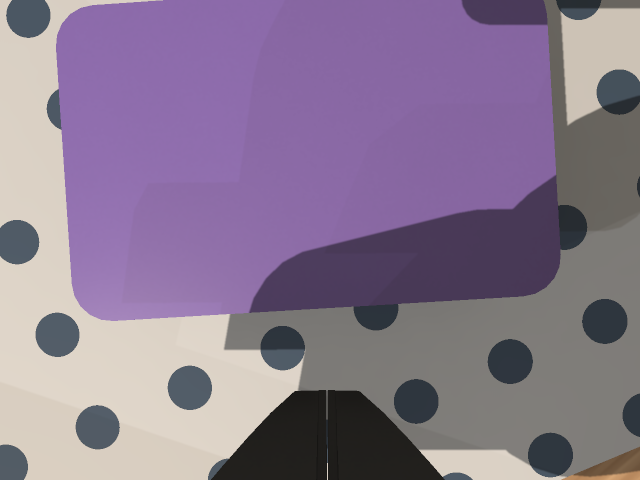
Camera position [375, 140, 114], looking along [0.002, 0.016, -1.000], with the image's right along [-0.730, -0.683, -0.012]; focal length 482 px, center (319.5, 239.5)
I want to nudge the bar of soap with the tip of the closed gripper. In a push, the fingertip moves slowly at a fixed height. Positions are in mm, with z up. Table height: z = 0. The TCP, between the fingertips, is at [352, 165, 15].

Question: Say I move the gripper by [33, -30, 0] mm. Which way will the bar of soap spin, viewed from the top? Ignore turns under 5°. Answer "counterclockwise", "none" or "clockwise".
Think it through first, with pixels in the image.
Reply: The push goes from [326, 397] to [310, 182].
In the image, it goes mostly up.
The center of mass is at [309, 161].
The push's line passes through the center of mass.
Pushing up, through the center of mass, slides it with almost no turn.
Answer: none

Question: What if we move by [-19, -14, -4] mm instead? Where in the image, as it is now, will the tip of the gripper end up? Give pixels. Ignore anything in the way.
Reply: [438, 404]
